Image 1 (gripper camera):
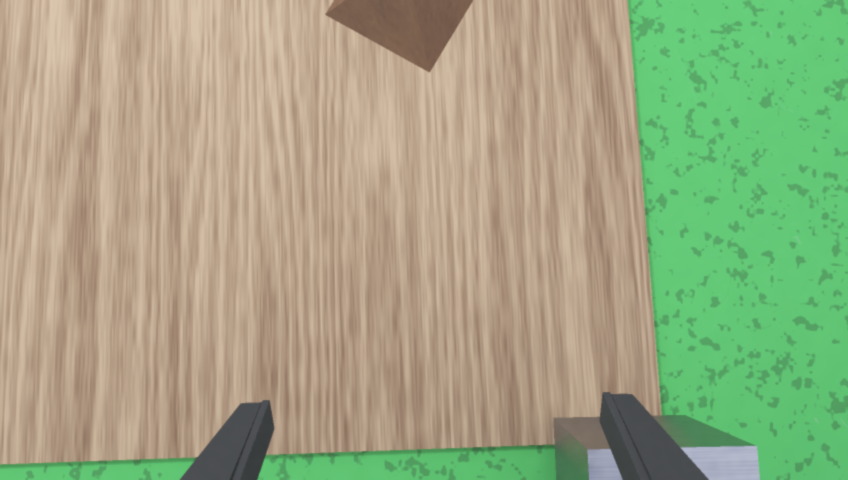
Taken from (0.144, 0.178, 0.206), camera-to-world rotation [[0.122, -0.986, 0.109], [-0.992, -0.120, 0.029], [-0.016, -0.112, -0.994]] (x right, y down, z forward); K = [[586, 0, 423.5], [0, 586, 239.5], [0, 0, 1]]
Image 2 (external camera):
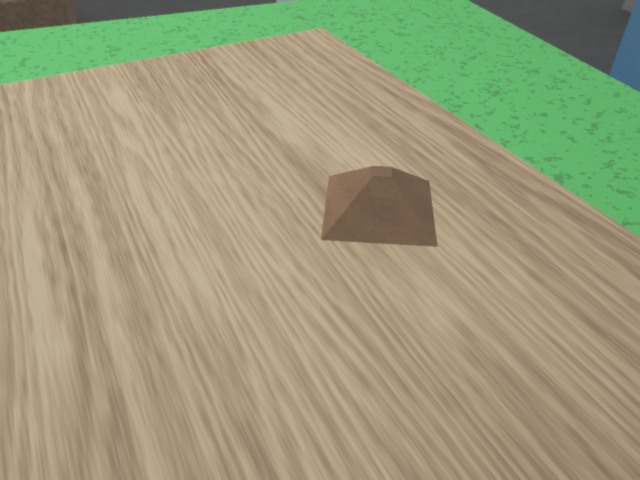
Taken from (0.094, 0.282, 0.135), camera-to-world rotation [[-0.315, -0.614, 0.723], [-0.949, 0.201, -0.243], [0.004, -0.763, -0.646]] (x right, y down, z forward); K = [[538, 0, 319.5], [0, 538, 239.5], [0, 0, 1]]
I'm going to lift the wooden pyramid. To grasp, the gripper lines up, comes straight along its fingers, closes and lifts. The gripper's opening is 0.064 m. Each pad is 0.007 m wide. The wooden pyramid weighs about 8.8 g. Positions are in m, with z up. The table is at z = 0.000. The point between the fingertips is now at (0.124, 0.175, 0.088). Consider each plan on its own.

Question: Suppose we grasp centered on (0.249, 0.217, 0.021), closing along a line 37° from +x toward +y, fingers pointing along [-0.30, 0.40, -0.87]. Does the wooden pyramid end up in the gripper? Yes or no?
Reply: No

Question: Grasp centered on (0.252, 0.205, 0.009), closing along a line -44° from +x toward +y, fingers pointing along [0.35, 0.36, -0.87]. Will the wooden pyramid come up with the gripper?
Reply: No
